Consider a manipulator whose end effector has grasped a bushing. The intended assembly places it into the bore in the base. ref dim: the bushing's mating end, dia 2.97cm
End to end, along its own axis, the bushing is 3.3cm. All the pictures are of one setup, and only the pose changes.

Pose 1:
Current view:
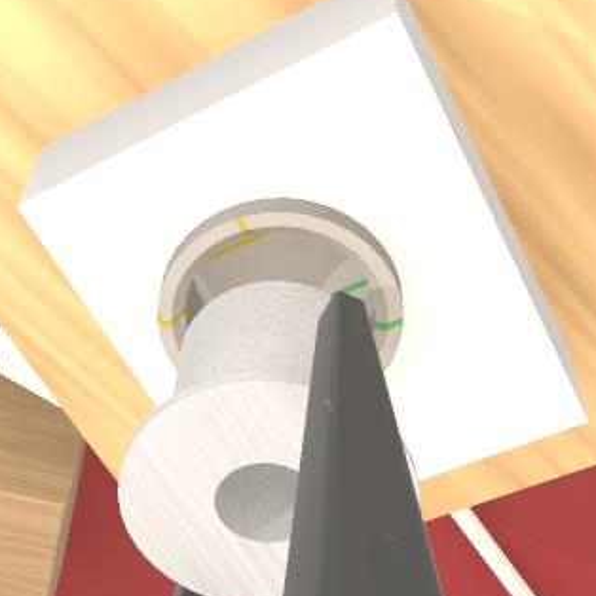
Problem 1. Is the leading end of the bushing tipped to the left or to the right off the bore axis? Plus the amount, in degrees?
0.0°

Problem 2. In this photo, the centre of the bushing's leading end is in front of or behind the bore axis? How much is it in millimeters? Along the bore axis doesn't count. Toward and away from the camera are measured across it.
0.0 mm

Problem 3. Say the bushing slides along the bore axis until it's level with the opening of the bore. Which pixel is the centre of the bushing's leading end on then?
[278, 322]

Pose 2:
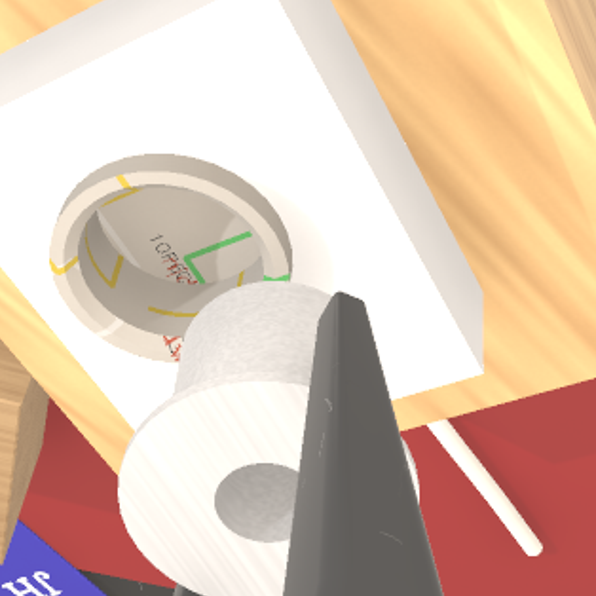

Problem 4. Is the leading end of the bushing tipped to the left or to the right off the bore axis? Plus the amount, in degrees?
left, 2.3°

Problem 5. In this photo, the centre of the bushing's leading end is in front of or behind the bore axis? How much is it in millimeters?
behind, 0.2 mm

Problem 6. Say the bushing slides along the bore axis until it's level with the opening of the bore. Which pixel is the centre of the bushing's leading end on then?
[286, 299]

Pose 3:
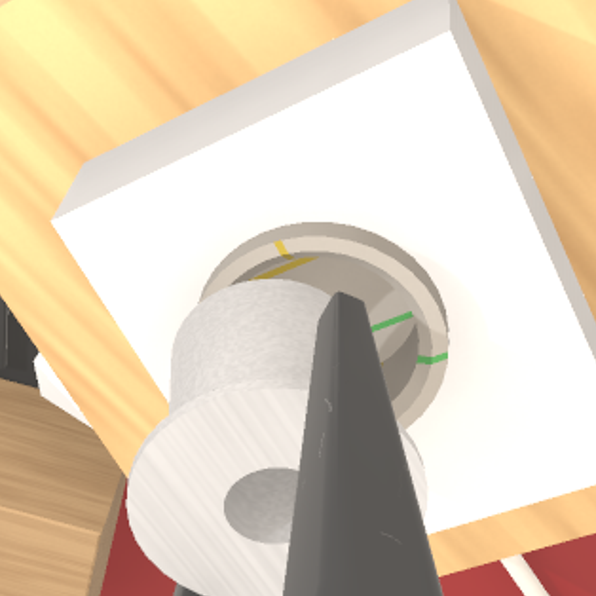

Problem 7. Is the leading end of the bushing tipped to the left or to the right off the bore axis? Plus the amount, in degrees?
left, 8.8°

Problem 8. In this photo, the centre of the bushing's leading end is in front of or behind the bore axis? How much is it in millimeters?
behind, 0.9 mm

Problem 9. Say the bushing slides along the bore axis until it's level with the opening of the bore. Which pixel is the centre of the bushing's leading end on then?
[269, 349]

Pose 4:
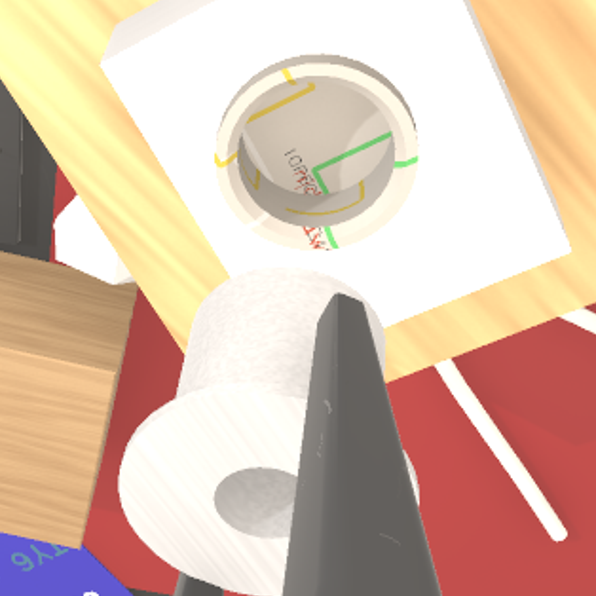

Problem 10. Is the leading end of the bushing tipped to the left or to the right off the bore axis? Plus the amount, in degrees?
right, 3.0°

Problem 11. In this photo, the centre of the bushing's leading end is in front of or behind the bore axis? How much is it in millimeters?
in front, 1.4 mm

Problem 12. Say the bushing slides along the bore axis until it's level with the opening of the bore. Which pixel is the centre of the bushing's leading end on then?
[297, 155]

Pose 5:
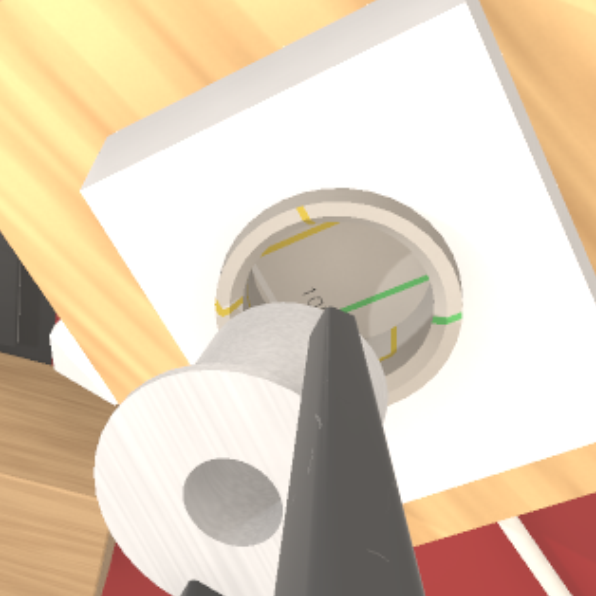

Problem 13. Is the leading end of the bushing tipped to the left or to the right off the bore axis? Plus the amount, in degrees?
right, 10.3°

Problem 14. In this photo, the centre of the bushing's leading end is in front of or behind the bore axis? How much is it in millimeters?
behind, 5.7 mm

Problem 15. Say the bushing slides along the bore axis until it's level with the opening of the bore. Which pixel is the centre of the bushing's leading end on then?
[299, 340]

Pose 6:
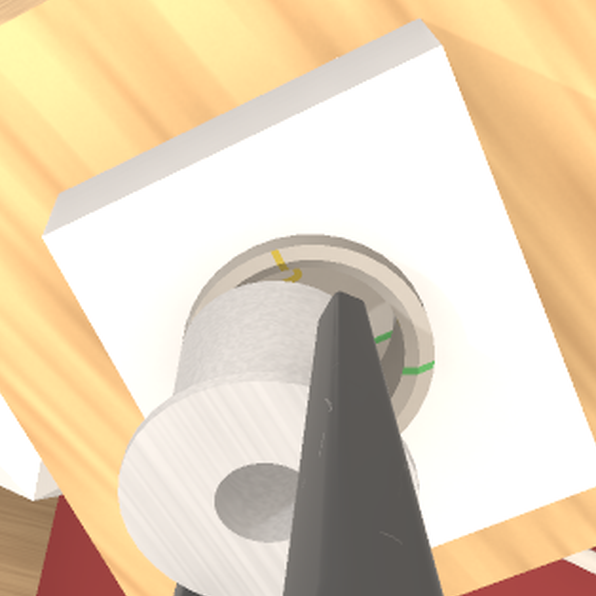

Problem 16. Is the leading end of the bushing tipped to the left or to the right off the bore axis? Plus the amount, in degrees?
right, 5.4°

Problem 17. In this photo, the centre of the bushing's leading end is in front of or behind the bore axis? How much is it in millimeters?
in front, 2.7 mm

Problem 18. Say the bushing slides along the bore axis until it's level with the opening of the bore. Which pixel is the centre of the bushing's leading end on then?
[274, 353]

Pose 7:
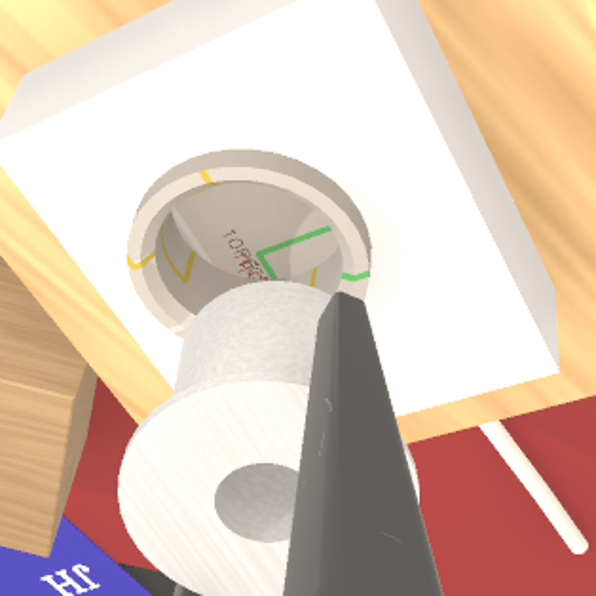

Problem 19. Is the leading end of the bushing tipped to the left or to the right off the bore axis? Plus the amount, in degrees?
left, 3.3°

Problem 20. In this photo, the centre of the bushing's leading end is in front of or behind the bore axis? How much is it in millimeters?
behind, 2.8 mm

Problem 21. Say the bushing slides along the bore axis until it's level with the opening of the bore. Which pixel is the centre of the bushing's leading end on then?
[288, 291]
